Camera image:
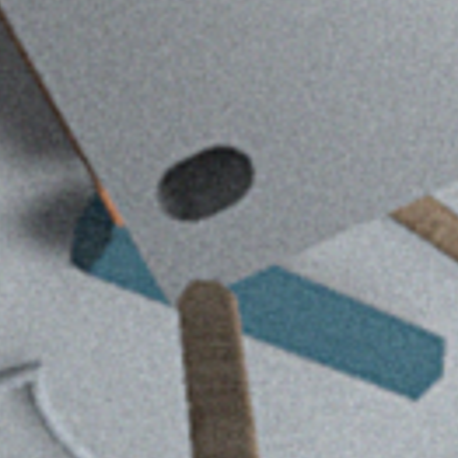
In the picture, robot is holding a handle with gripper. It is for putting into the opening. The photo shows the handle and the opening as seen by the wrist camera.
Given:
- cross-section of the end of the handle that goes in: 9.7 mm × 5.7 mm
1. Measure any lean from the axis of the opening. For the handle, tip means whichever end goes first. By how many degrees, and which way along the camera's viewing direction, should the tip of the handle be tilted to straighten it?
7° toward the camera
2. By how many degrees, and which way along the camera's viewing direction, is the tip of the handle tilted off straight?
7° away from the camera
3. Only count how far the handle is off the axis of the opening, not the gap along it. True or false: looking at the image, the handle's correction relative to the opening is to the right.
True
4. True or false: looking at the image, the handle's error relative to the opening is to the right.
False
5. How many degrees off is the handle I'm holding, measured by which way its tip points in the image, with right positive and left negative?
6°
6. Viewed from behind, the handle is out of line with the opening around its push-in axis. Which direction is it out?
Clockwise
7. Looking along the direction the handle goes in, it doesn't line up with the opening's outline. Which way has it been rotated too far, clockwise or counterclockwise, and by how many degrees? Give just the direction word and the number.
clockwise 26
